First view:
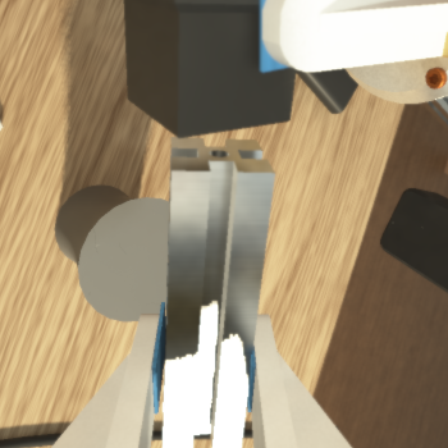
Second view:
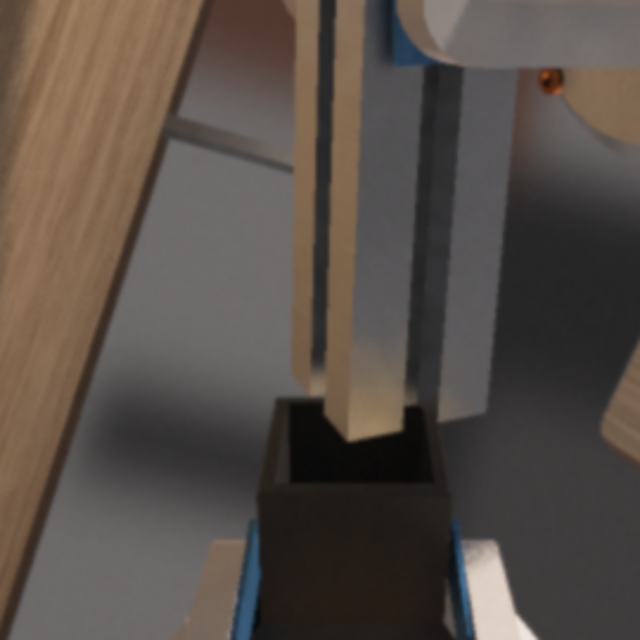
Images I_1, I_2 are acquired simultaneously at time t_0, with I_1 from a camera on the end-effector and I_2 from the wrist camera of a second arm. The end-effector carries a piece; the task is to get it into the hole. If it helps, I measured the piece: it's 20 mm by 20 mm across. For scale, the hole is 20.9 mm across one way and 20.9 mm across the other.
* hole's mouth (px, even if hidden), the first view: (206, 111)
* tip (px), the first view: (219, 153)
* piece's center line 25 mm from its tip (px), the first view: (211, 254)
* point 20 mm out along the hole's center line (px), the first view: (203, 195)
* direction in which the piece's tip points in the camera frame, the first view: [0.08, -0.93, -0.37]
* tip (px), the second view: (385, 392)
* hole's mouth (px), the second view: (355, 439)
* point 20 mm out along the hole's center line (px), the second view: (356, 310)
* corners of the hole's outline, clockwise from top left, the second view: (287, 402), (423, 403), (434, 483), (274, 483)
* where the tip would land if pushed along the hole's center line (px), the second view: (383, 444)
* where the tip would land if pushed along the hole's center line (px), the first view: (220, 116)
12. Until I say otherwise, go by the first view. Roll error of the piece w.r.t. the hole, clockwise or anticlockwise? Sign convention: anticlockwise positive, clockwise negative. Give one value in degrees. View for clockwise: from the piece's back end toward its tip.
+25
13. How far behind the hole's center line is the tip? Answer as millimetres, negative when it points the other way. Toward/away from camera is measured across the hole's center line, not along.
-2.9
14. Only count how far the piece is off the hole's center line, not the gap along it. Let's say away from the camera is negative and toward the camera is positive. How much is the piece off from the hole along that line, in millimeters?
+2.9 mm
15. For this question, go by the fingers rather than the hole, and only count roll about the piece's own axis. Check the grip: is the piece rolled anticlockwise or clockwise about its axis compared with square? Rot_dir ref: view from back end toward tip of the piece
clockwise
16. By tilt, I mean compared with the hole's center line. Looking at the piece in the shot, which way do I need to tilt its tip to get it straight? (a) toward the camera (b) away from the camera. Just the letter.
a
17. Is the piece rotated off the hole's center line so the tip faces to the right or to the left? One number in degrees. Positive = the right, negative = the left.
+1
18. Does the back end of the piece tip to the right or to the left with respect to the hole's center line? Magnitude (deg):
1° left
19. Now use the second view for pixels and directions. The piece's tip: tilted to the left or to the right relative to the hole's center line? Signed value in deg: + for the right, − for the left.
-1
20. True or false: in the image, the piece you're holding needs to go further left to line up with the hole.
True
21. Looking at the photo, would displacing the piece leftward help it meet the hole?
Yes
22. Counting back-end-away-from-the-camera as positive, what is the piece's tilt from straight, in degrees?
2 degrees
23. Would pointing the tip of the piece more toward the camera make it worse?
Yes
